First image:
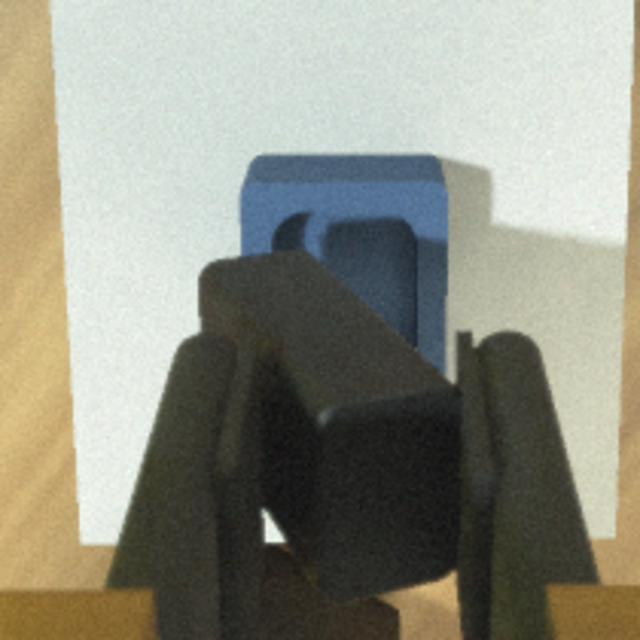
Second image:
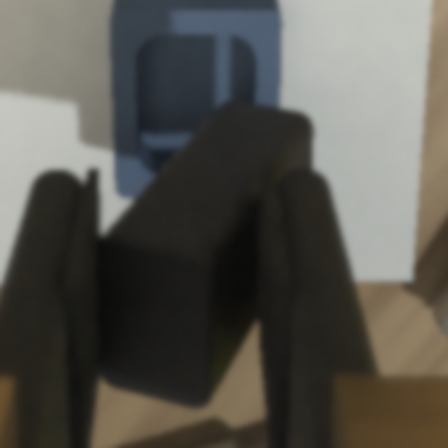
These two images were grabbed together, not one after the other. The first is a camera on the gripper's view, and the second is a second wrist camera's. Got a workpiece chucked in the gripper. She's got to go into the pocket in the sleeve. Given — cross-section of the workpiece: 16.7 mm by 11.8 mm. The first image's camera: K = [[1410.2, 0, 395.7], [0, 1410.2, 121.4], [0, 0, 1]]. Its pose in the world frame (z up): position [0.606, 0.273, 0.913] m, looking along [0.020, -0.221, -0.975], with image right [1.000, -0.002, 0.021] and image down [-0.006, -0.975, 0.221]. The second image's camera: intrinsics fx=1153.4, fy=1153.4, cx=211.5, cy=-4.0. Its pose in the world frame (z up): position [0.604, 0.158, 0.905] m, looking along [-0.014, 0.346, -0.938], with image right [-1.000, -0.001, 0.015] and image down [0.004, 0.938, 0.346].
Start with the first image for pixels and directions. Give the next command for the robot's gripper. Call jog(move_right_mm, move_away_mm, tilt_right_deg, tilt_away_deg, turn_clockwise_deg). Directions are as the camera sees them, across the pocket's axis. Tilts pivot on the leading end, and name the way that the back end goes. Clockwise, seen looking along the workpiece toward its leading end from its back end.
jog(8.1, 0.6, -22, 2, 0)
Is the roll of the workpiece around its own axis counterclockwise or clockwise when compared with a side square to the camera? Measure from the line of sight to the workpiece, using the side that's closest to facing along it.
Clockwise
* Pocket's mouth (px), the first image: (344, 303)
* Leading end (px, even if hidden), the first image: (258, 335)
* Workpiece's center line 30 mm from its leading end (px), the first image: (377, 477)
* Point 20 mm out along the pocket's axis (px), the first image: (341, 379)
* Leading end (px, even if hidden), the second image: (264, 168)
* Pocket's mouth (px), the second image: (196, 107)
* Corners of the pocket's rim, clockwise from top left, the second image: (134, 34), (257, 33), (254, 176), (138, 177)
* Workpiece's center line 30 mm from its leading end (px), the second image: (164, 307)
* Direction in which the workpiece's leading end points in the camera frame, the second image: [0.35, -0.30, 0.89]
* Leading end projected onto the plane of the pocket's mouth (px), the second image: (258, 118)
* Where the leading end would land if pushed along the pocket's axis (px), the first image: (268, 288)
